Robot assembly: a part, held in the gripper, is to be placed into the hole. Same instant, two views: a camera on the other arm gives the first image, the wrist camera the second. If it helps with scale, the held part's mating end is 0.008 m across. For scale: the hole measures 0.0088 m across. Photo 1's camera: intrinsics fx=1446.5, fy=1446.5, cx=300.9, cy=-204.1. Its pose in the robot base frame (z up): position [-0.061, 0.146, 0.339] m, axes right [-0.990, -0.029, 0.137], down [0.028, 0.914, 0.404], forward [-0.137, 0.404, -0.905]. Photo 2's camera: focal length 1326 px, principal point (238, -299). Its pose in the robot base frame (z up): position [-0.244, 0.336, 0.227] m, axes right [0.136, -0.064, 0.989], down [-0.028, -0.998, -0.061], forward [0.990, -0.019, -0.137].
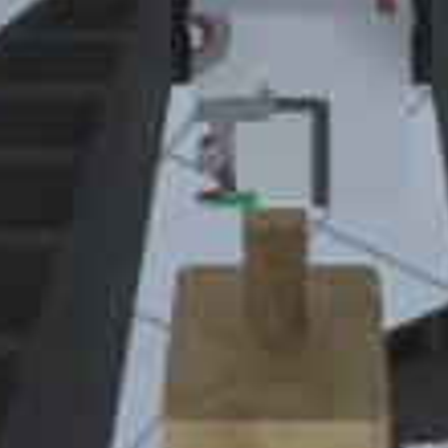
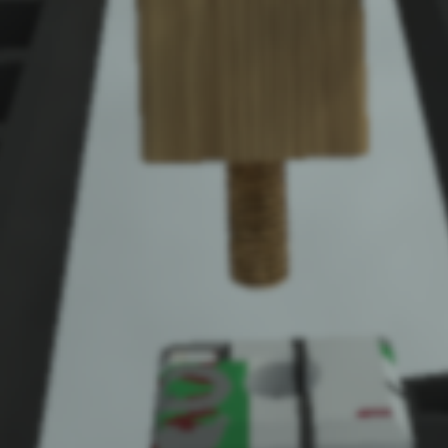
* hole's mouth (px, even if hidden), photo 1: (294, 134)
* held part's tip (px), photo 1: (275, 204)
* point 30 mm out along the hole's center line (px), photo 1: (295, 338)
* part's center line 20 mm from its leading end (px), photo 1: (276, 336)
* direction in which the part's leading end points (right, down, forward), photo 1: [0.00, -0.93, -0.38]
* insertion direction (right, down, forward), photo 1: [0.00, -0.92, -0.38]
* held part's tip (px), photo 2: (259, 275)
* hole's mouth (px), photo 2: (279, 374)
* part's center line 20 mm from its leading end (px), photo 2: (253, 119)
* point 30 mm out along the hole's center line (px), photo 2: (270, 138)
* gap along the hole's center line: 0.0115 m
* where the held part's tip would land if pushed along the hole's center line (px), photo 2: (263, 364)
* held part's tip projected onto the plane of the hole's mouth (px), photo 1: (274, 123)

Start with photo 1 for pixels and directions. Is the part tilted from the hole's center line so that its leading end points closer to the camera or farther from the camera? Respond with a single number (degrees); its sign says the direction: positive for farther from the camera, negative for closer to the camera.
0

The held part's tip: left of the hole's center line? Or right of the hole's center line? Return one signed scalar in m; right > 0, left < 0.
-0.0023

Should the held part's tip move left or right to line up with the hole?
right

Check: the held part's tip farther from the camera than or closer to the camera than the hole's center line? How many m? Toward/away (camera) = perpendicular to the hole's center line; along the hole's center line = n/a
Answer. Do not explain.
0.0020 m farther

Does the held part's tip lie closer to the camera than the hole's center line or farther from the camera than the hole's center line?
farther
